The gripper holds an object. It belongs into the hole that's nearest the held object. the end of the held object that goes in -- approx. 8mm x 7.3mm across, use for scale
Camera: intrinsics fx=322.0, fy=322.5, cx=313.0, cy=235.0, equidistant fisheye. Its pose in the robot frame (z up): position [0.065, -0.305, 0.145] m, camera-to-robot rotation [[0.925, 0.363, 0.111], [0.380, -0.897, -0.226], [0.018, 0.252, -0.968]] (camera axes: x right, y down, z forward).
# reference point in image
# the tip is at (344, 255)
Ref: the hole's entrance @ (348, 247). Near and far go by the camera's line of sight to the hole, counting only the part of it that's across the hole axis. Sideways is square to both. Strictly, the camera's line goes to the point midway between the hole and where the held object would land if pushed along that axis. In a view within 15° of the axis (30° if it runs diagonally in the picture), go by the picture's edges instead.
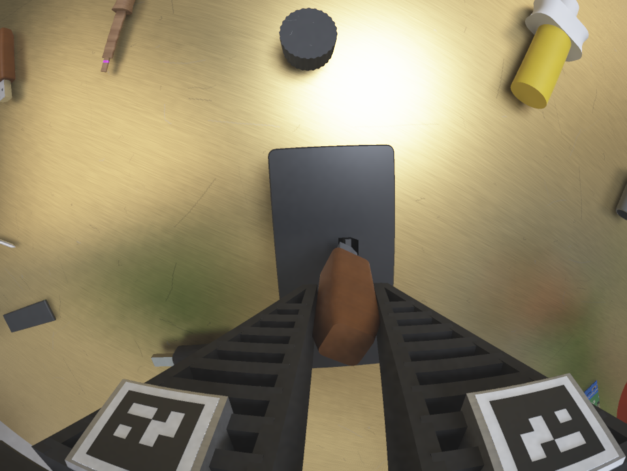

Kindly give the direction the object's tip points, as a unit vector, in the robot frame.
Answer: [0.06, 0.11, -0.99]
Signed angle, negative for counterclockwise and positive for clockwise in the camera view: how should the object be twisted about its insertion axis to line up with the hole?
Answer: -28°
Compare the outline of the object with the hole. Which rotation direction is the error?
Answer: Clockwise
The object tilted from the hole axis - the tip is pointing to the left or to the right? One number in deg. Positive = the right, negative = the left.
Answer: 7
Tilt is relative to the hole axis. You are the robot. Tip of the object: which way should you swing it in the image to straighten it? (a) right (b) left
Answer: b
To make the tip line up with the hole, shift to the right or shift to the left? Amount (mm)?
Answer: right, 2.5 mm
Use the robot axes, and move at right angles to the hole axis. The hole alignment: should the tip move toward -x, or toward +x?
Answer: +x
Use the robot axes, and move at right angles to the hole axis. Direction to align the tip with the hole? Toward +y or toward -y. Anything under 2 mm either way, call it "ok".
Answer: ok
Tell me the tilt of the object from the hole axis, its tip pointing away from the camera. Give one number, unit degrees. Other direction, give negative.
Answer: -2
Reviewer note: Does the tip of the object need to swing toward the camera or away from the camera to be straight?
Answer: The tip needs to swing 2° away from the camera.
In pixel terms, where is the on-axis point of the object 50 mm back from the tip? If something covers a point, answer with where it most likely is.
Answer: (346, 343)
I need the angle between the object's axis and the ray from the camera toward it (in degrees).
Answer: 23°
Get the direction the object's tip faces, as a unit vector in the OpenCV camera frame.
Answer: [0.08, -0.33, 0.94]
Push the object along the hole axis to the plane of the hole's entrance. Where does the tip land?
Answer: (341, 248)
